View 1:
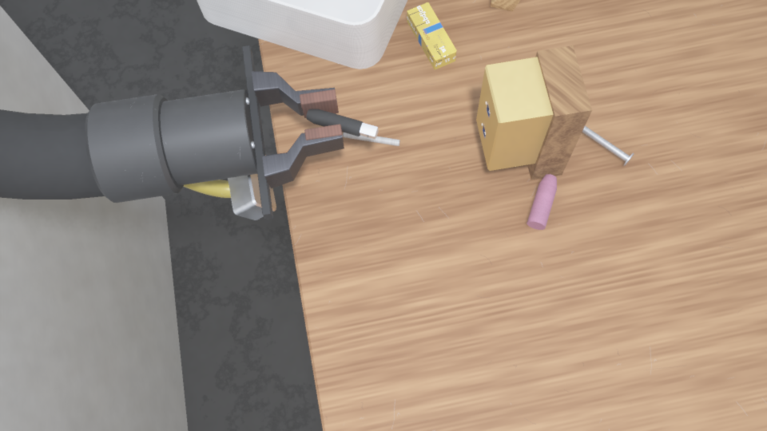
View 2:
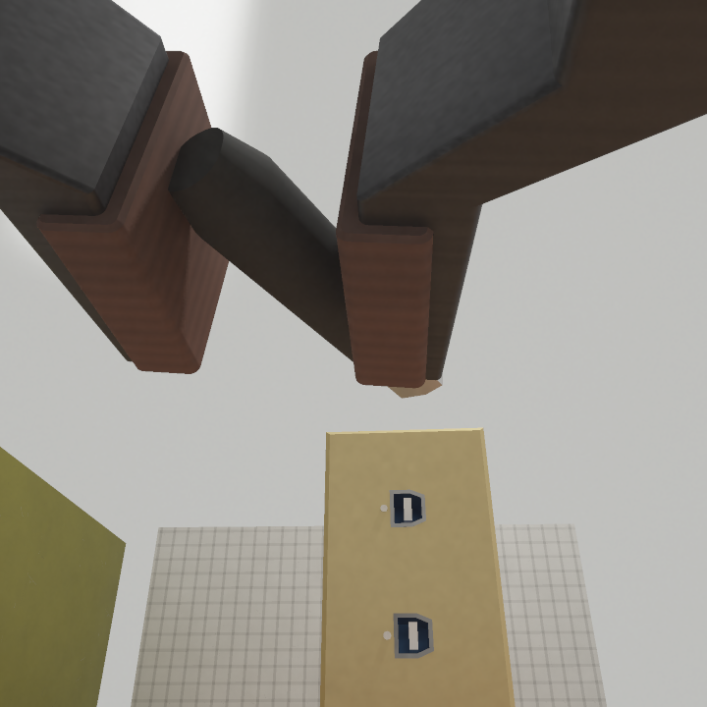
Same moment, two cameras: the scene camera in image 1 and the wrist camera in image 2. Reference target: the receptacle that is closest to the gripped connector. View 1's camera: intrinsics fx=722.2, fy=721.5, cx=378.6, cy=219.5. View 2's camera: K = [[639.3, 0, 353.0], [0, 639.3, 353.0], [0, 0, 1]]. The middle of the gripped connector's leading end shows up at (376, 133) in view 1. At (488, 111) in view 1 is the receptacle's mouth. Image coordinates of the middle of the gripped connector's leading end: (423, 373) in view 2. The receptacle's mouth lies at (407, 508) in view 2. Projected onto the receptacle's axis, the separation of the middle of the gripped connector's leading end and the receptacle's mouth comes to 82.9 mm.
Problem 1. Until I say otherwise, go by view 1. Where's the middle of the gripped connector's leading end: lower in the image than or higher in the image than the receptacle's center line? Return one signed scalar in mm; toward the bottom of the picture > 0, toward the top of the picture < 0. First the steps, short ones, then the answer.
Tip at (376, 133), receptacle at (488, 111)
Gap along the axis ≈ 82.9 mm
Pushed straight in, it lands at (488, 115)
Its miss has a component of 4.6 px toward the bottom of the picture
Scale that way ≈ 1.38 px/mm
Offset = 4.6 / 1.38 = 3.3 mm
Answer: 3.3
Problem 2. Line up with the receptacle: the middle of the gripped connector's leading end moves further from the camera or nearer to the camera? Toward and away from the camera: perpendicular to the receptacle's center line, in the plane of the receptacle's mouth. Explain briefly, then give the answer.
View 1: tip at (376, 133), receptacle at (488, 111)
View 2: tip at (423, 373), receptacle at (407, 508)
Let g be the gap along the axis, d the offset away from view 1's camera, and s the offset downward in view 1
s ≈ 3.3 mm
In view 1 it looks 81.8 mm out along the axis: 0.98 g + 0.18 d = 81.8
In view 2 it looks 21.6 mm out along the axis: 0.29 g - 0.87 d - 0.4 s = 21.6
Solving: g = 83.2 mm, d = 1.4 mm
Answer: nearer
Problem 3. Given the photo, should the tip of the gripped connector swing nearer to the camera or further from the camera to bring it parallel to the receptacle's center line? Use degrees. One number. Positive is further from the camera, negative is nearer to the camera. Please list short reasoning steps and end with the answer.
If it were straight, the gripped connector would be seen about 88° from end-on
It's seen about 101° from end-on
Its back end leans 101 - 88 = 13° further from the camera, so its tip points nearer to the camera
Answer: 13
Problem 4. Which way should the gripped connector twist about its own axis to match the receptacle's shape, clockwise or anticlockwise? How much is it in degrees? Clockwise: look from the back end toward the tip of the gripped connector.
6 deg anticlockwise
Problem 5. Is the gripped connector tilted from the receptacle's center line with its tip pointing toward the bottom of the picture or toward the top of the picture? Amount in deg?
24 deg down
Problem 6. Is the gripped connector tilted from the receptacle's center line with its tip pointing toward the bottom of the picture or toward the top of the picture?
down
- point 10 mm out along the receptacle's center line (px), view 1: (474, 113)
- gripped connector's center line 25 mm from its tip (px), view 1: (344, 124)
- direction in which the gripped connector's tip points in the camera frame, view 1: [0.95, 0.29, -0.15]
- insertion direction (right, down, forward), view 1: [0.99, -0.16, 0.01]
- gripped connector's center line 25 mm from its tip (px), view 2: (341, 297)
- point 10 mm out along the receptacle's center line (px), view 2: (407, 496)
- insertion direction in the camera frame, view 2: [0.07, 0.51, 0.86]
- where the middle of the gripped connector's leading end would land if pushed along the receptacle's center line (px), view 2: (416, 518)
